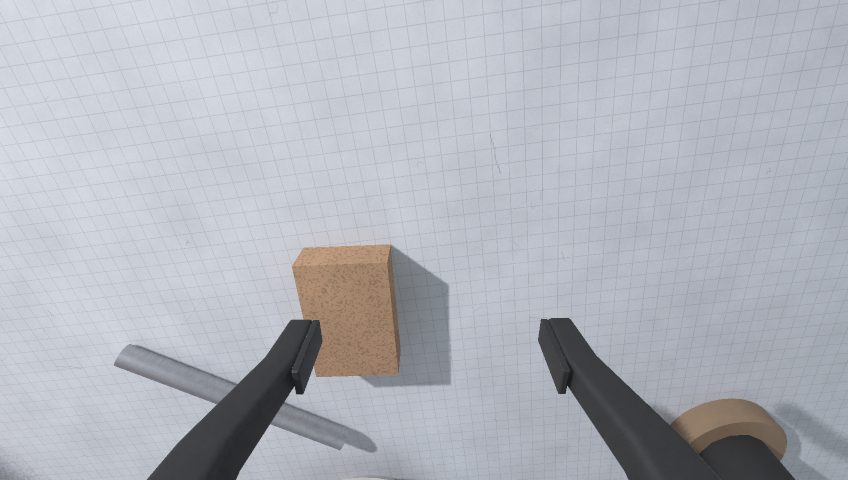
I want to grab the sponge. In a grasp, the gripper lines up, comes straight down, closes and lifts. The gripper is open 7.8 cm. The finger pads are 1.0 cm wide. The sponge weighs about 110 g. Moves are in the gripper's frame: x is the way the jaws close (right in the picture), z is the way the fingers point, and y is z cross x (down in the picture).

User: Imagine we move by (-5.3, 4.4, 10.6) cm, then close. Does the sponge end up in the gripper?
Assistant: Yes

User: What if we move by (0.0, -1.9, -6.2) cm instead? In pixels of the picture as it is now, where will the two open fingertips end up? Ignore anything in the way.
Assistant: (232, 451) and (631, 451)

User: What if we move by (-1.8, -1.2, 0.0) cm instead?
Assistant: (265, 302) and (490, 301)
